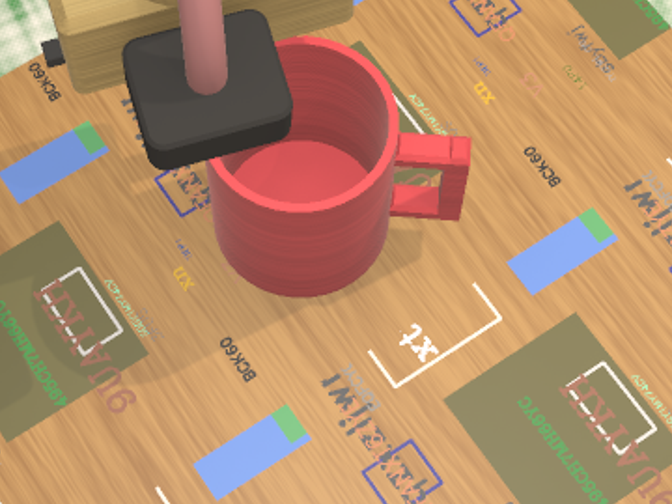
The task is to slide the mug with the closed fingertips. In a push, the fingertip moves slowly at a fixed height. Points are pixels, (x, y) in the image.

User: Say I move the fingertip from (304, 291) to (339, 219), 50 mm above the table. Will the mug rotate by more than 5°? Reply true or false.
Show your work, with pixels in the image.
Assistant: In the image, it goes mostly up.
The center of mass is at (316, 179). Projected to the push's height, it's at (316, 164).
The push's line passes right of the center of mass.
Pushing up, right of the center of mass, turns it counterclockwise.
Answer: true
